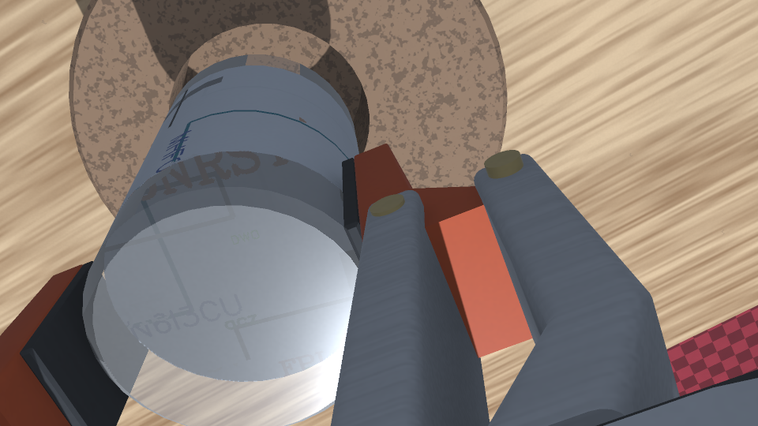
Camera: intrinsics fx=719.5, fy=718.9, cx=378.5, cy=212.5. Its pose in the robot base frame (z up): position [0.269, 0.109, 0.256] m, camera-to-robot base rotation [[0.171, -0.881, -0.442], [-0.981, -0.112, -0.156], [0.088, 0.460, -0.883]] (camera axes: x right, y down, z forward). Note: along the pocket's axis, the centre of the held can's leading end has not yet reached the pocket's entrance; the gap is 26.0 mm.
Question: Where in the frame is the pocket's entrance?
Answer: [270, 123]
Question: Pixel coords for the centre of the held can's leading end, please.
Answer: [262, 145]
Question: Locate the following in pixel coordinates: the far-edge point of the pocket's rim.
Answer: [258, 210]
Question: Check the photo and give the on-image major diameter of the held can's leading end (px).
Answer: 174 px
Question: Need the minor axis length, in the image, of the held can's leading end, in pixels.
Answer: 159 px
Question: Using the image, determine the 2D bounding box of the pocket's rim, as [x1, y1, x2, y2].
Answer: [168, 24, 368, 211]
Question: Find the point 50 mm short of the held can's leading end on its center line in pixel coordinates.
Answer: [248, 242]
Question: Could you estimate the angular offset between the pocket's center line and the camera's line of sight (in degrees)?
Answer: 21°
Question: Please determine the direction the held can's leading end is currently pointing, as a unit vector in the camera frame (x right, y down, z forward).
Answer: [-0.09, -0.46, 0.89]
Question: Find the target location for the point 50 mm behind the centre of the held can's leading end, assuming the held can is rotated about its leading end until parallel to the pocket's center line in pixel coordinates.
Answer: [247, 244]
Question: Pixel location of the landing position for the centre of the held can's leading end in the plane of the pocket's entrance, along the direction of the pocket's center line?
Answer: [267, 110]
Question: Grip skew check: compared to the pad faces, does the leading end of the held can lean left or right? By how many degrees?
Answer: 0°
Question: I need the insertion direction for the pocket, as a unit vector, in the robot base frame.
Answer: [0.00, 0.00, -1.00]
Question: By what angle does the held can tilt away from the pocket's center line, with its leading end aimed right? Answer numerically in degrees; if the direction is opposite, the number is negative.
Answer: 0
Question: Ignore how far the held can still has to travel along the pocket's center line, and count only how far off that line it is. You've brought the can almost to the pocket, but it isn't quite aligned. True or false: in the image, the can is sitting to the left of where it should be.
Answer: True
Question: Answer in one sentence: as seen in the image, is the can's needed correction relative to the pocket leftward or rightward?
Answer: Its needed correction is rightward.
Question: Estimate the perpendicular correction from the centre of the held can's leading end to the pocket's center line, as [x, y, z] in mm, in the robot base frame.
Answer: [-3.8, -1.3, 0.0]
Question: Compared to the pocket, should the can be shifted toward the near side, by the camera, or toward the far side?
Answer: Toward the far side, 3.7 mm.
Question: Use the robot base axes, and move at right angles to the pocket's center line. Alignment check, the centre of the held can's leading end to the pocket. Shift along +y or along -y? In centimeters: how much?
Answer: -y, 0.13 cm
